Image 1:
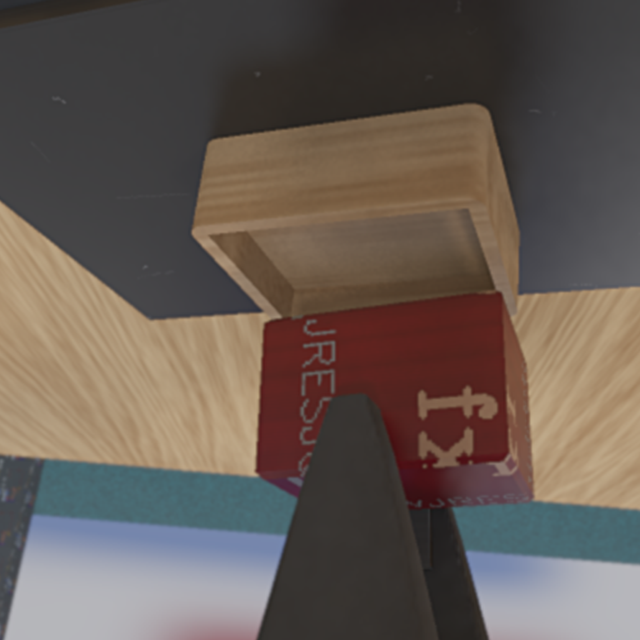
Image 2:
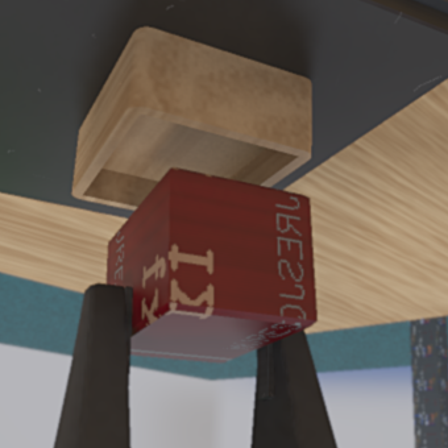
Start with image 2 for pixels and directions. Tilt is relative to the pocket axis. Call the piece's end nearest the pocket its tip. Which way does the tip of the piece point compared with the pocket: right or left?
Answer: Left
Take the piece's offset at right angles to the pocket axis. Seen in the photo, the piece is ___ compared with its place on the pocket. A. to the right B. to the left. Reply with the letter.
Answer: A
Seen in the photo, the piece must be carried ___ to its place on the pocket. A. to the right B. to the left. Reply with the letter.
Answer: B
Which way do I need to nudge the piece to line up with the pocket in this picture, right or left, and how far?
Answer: Left, 4.4 mm
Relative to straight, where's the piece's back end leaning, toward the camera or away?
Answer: It's leaning toward the camera.
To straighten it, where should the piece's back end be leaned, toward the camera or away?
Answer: It should be leaned away from the camera.
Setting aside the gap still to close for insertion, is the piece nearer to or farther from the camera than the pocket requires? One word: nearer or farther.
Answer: nearer
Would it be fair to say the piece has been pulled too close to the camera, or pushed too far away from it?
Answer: pulled
